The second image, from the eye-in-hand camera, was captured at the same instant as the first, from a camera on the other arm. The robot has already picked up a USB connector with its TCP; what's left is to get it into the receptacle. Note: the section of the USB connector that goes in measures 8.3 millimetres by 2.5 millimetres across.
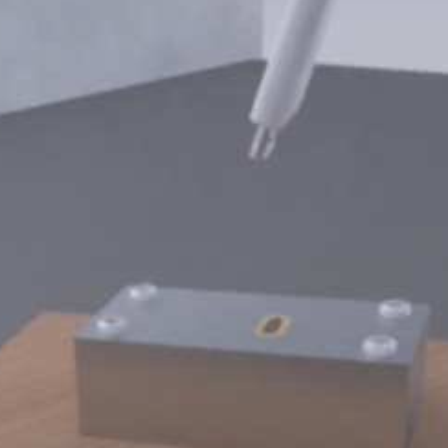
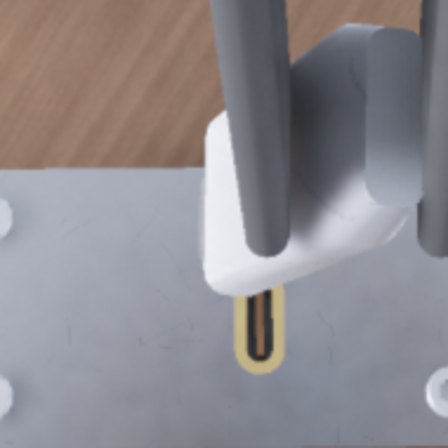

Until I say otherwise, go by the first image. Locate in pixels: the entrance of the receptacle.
[273, 325]
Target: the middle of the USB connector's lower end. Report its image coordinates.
[261, 152]
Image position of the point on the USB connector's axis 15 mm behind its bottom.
[290, 69]
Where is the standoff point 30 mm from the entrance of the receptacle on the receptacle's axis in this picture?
[275, 158]
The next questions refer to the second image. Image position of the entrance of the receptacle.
[259, 321]
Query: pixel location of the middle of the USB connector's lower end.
[212, 219]
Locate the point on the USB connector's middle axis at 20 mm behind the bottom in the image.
[284, 179]
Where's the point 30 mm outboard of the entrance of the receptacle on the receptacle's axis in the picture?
[248, 250]
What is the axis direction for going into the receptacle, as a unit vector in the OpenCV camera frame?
[-0.02, 0.08, 1.00]
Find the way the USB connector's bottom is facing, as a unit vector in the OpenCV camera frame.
[-0.35, -0.02, 0.94]
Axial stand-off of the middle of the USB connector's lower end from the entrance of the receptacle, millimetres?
30.4 mm
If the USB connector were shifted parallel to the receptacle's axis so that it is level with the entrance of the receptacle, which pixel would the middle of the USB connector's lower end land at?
[229, 296]
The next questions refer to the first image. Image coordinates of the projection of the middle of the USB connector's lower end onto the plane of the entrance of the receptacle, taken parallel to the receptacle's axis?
[259, 319]
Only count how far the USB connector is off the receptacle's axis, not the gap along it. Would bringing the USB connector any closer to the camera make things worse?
No
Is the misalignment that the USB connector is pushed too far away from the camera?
Yes
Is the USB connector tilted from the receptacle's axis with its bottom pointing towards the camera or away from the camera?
Away
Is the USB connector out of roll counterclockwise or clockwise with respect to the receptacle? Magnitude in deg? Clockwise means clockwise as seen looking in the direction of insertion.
1° clockwise
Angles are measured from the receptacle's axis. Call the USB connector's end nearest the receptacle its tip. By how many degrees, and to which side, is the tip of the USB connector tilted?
18° to the left
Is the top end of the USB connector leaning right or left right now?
Right
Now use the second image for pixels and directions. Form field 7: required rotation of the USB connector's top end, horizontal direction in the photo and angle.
Left, 20°
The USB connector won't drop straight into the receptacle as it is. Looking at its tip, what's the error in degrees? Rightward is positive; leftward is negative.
-20°
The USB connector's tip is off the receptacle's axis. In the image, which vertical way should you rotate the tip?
Down
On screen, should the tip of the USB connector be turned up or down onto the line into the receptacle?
down
